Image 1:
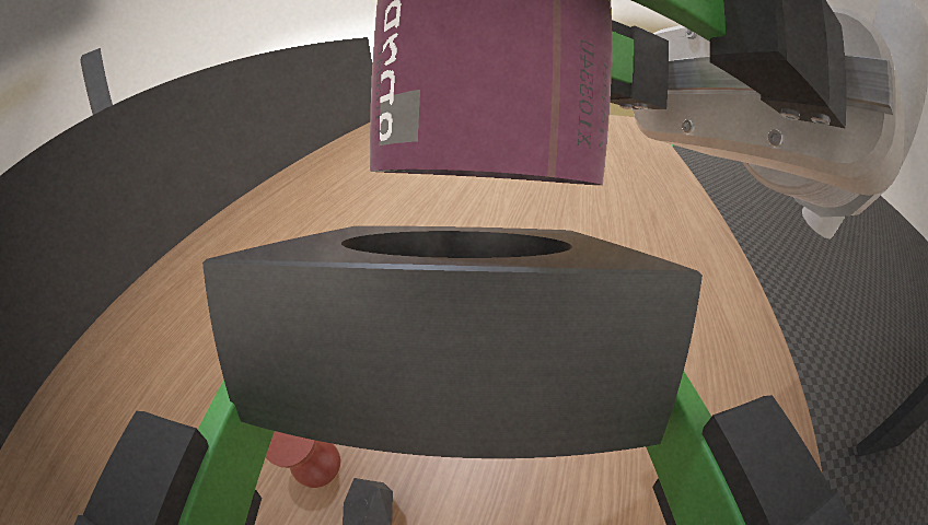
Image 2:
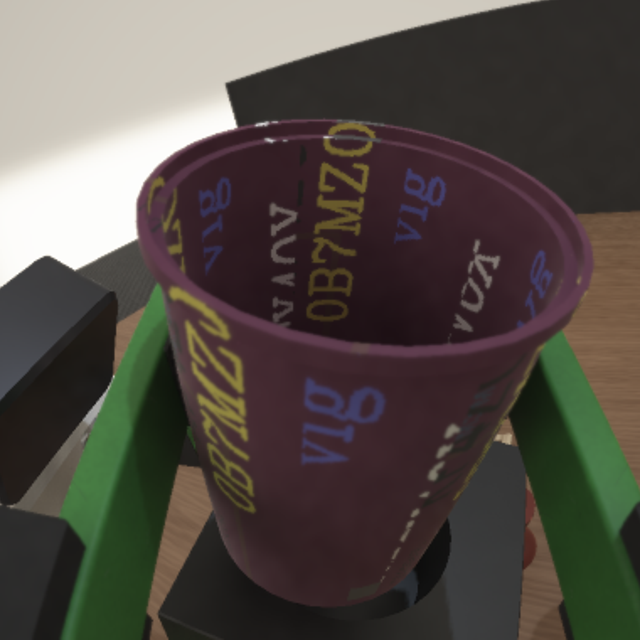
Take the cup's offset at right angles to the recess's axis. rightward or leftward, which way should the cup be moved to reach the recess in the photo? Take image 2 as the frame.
rightward
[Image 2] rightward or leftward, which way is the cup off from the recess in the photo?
leftward
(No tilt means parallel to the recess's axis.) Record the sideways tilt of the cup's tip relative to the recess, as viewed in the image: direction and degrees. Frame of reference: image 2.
Right, 4°
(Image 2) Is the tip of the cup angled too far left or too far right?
Too far right
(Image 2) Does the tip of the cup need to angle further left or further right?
Further left
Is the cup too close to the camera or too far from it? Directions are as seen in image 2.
Too close
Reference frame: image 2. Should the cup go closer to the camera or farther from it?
Farther
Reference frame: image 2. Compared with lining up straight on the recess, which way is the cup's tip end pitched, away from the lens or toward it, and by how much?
Away from the lens, 2°
